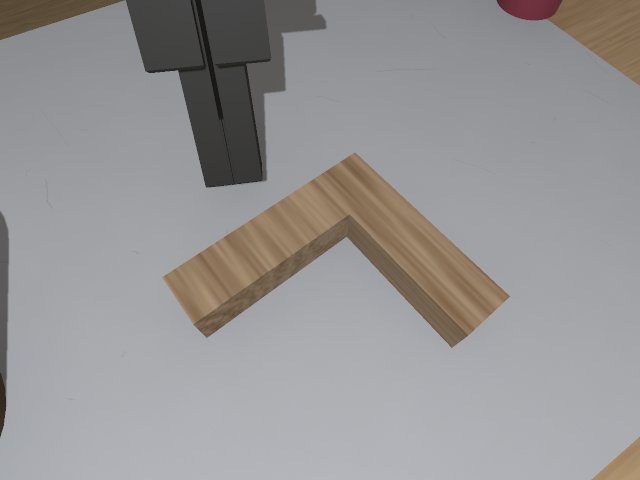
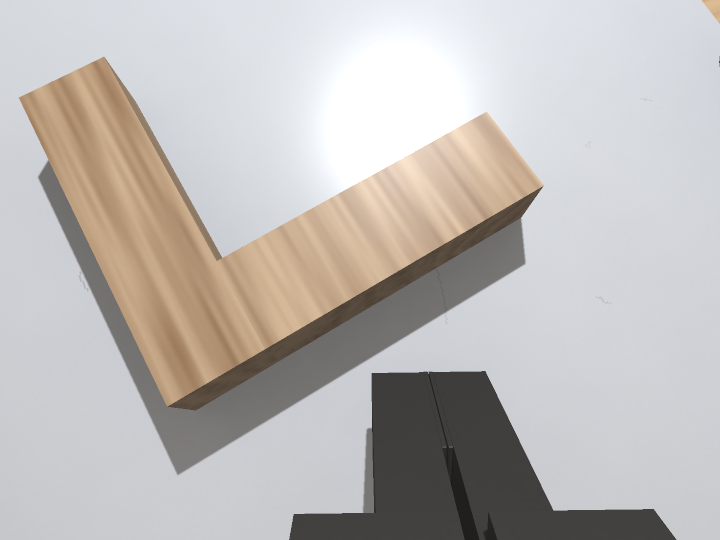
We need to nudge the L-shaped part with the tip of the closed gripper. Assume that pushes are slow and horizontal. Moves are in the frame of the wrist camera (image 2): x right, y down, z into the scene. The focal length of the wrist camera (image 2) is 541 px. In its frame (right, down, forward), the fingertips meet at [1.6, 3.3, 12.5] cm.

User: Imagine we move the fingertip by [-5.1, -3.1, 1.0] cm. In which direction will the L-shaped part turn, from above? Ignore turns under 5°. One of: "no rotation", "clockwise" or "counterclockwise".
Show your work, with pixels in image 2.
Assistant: The push goes from [427, 413] to [218, 277].
In image 2, it goes mostly left.
The center of mass is at [254, 232].
The push's line passes below the center of mass.
Pushing left, below the center of mass, turns it clockwise.
Answer: clockwise

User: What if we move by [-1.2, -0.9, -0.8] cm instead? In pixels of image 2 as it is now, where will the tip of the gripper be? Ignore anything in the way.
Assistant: [374, 382]

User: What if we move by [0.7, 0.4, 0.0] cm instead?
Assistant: [456, 428]
